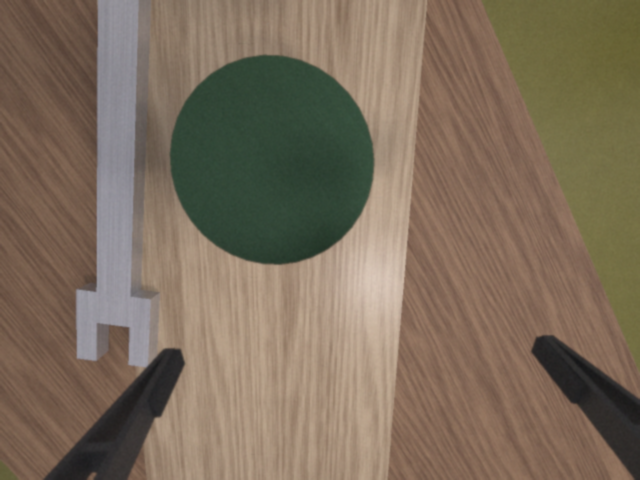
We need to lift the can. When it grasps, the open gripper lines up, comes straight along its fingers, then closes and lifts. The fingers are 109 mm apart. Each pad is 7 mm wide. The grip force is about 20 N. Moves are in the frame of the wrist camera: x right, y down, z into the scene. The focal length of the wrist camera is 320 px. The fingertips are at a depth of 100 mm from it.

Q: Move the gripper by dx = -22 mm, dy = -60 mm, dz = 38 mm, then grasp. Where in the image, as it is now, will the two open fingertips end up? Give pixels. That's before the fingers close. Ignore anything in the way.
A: (169, 184) and (422, 175)

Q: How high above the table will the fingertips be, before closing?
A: 88 mm

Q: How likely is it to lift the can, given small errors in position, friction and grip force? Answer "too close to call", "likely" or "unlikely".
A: likely
